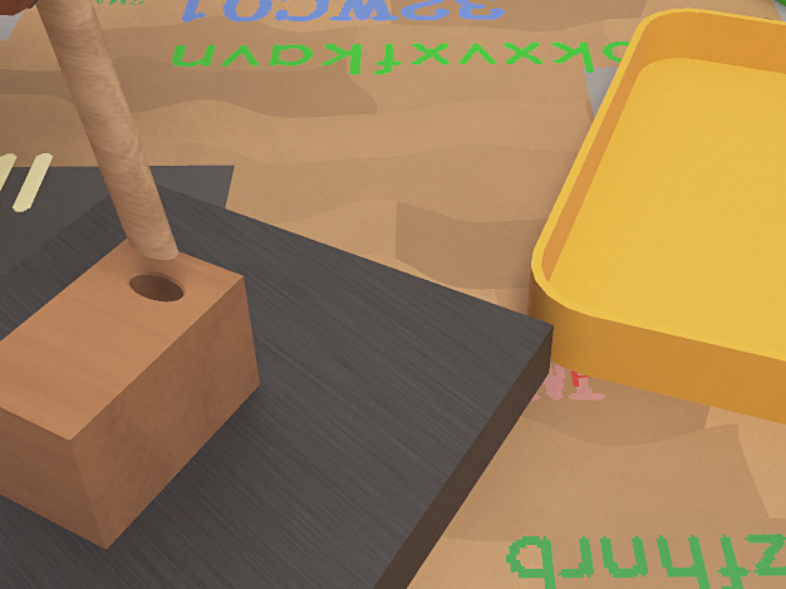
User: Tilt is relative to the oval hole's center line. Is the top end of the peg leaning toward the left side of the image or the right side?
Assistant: Left side
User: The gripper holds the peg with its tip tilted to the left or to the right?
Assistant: The tip is tilted to the right.
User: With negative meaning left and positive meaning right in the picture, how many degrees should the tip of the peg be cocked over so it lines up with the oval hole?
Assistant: -5.7°
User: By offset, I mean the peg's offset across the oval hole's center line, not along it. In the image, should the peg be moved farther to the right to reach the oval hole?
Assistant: No
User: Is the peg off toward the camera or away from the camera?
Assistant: toward the camera
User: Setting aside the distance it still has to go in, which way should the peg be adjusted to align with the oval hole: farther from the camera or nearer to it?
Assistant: Farther
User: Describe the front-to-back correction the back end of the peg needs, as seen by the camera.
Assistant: Leaning away from the camera
